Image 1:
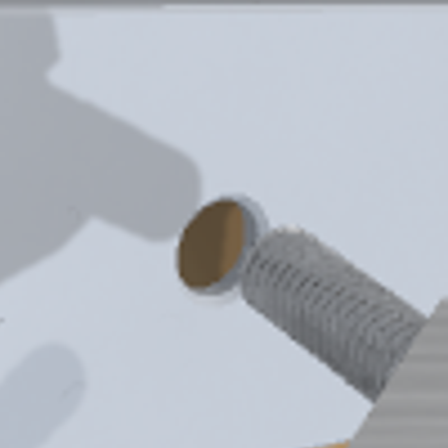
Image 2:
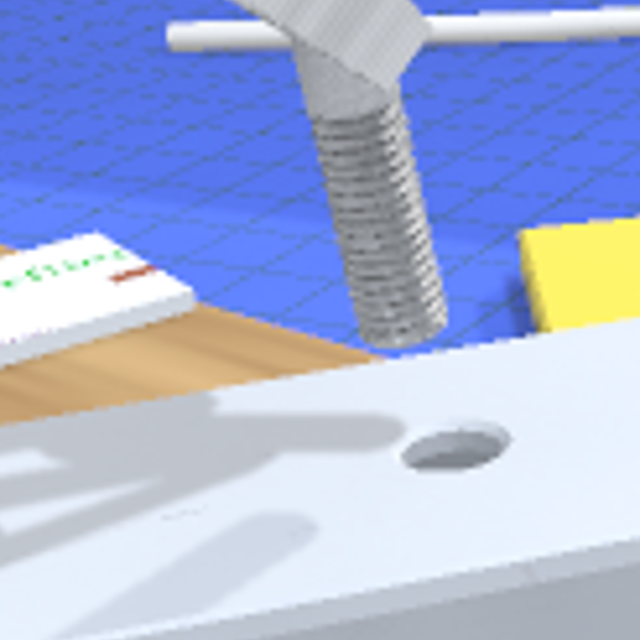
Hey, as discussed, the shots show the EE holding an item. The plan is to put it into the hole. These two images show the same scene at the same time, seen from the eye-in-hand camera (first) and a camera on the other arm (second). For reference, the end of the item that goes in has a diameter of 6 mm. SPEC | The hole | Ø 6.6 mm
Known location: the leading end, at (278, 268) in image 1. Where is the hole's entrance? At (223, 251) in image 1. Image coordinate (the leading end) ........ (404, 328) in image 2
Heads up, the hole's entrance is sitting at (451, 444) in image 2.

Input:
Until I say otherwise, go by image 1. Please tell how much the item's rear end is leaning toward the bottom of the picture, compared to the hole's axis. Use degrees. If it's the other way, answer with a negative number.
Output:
6.6
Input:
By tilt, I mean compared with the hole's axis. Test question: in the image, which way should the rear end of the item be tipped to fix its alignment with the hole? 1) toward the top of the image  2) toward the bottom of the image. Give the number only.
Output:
1
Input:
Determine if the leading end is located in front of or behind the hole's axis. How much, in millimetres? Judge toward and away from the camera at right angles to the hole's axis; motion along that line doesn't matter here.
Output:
In front, 2.6 mm
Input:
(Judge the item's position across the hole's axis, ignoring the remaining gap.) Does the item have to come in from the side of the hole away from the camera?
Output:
No
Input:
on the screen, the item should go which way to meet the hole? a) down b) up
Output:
a
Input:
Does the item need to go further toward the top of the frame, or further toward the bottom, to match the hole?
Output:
Further toward the bottom
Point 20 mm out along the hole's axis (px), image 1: (429, 357)
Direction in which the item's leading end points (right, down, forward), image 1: [-0.61, -0.47, 0.64]
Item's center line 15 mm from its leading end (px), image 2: (357, 114)
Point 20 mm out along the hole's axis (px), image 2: (422, 152)
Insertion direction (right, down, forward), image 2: [0.06, 0.94, 0.34]
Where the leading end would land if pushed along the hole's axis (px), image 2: (416, 439)
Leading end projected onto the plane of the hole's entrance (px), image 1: (201, 229)
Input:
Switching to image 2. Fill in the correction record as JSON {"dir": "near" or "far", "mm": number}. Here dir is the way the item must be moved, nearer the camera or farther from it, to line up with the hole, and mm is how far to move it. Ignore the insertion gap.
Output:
{"dir": "near", "mm": 1.4}
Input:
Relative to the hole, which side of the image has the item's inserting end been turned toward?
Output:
Right
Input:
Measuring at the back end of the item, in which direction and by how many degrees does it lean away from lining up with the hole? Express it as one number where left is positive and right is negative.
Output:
+5.7°
